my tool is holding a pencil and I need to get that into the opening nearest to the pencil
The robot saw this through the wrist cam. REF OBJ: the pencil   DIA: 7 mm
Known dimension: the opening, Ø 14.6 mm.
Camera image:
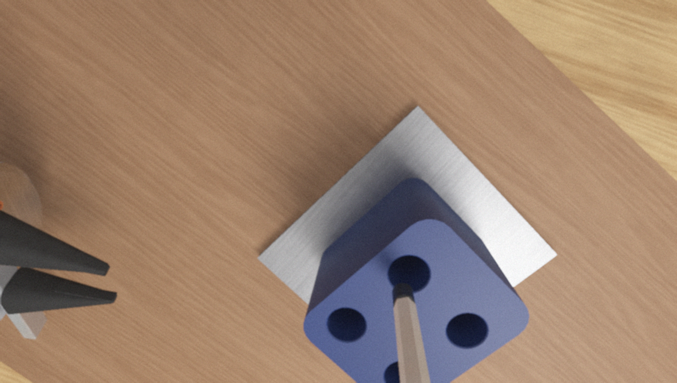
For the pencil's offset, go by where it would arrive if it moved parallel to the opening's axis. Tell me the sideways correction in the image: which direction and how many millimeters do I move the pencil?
Right, 3.1 mm

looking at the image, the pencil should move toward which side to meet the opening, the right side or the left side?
the right side

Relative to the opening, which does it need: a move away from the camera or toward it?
toward

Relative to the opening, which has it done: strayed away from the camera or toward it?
away

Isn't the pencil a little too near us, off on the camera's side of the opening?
No
